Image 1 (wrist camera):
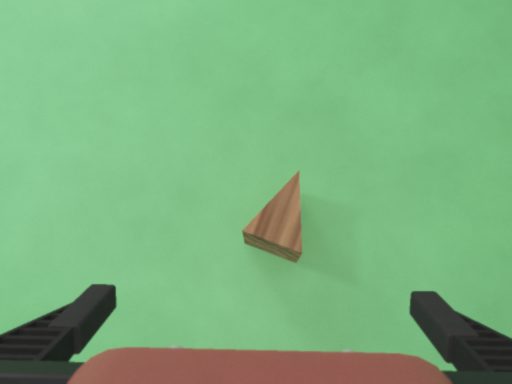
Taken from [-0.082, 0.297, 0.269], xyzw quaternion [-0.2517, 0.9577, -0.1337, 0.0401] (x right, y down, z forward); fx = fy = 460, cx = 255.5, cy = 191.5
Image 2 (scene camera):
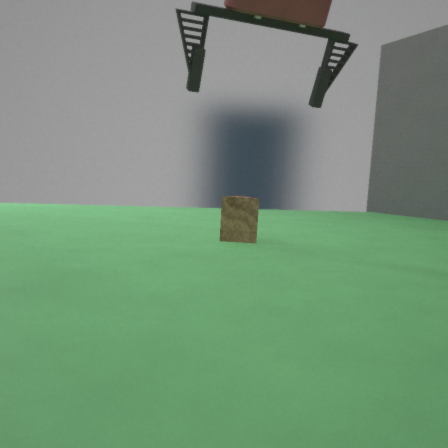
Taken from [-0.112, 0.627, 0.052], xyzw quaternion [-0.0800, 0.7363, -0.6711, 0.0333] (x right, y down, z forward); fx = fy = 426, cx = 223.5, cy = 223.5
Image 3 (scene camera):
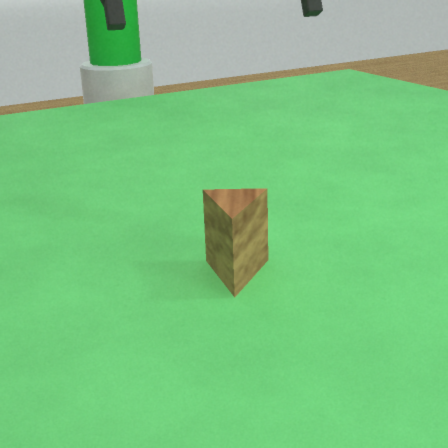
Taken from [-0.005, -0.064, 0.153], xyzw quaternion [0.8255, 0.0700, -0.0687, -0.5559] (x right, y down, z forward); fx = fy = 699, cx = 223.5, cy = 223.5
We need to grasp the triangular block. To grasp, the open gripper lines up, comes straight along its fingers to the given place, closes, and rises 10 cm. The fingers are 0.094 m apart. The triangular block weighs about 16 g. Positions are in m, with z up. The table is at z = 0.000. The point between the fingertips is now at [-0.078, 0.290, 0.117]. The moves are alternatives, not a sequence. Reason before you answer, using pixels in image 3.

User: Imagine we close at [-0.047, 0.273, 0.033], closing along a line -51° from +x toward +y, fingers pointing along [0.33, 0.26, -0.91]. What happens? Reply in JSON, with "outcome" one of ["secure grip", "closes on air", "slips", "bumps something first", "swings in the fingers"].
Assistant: Open fingertips: [234, 170] and [332, 222]
Their height above the table: 0.033 m
Way in: clear.
Between the pads: nothing. They close 0.004 m to the side of it.
Answer: {"outcome": "closes on air"}

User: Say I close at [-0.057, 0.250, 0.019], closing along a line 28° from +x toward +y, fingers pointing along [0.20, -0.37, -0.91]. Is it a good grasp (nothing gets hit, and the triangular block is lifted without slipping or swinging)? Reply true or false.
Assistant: Open fingertips: [159, 248] and [339, 220]
Their height above the table: 0.019 m
Way in: clear.
The fingers overlap it by 0.023 m from their tips.
Width at the pads: 0.030 m
Once gripped, the pads press on it head-on.
Weight: about 16 g
Center of mass: [235, 235]
The pads can hold that.
Answer: true
